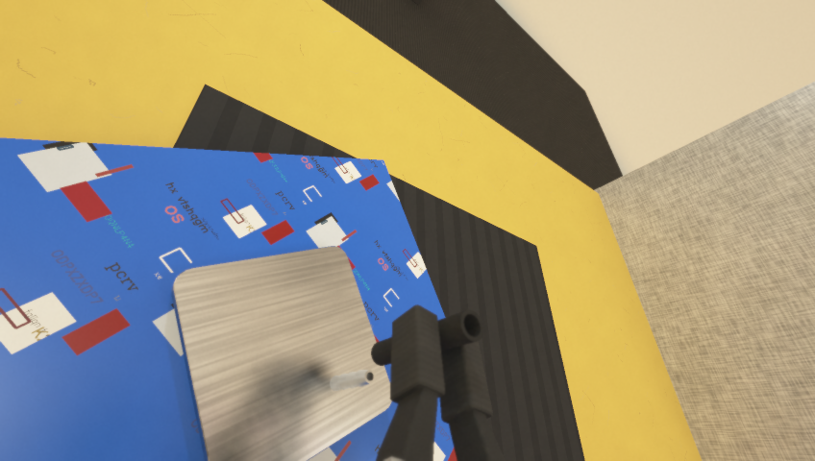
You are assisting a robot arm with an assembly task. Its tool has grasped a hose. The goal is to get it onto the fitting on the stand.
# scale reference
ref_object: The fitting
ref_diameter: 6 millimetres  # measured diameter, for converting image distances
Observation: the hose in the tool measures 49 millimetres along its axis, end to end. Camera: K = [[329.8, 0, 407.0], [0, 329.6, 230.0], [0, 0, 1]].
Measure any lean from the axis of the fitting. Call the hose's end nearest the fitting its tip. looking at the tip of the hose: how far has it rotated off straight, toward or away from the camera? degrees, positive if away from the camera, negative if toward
+2°
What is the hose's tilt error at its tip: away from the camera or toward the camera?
The tip is off by 2° away from the camera.
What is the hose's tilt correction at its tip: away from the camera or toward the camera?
The tip needs 2° toward the camera.
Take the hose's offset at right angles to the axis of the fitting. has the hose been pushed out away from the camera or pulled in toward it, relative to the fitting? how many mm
pushed out away from the camera, 6 mm
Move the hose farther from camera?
No
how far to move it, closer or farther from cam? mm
closer, 6 mm
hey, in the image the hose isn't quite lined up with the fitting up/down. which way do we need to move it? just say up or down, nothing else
down
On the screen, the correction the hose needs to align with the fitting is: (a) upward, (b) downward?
(b) downward
